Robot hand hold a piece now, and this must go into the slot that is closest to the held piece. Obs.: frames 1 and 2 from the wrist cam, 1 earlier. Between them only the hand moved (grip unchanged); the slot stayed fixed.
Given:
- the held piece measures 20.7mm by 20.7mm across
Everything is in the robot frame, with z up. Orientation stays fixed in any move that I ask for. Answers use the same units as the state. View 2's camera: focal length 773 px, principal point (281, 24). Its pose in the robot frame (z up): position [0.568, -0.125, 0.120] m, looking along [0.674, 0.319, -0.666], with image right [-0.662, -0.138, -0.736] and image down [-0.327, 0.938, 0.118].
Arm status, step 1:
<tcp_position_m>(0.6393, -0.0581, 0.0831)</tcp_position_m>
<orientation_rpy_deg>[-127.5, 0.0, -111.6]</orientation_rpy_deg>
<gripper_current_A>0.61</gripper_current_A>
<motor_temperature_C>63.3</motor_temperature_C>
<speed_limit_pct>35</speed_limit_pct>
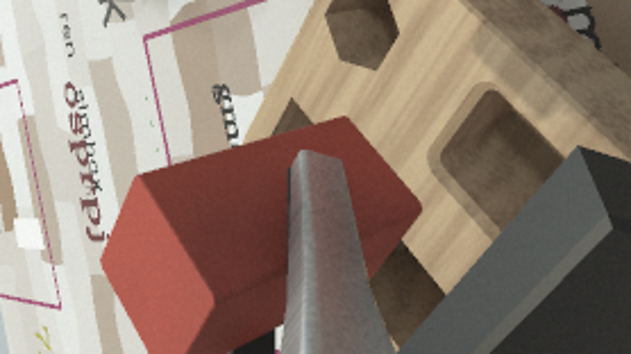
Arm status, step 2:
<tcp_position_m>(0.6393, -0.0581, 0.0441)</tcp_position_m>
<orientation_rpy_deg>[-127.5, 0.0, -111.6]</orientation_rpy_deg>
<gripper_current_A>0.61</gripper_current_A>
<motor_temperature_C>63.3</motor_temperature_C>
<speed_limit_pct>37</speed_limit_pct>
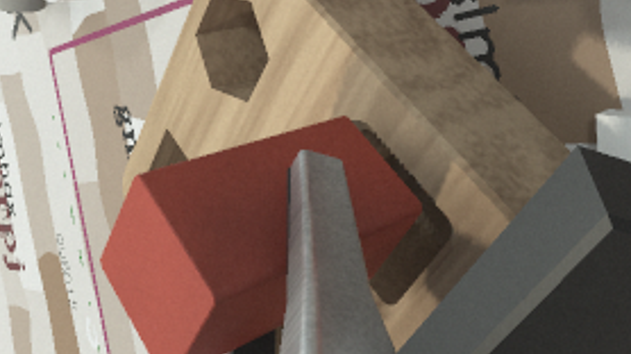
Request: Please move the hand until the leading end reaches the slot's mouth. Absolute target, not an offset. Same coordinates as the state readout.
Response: (0.6378, -0.0536, 0.0411)
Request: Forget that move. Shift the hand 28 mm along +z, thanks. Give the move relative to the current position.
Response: (0.0000, 0.0000, 0.0280)
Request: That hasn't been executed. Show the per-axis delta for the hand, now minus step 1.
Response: (0.0000, 0.0000, -0.0390)
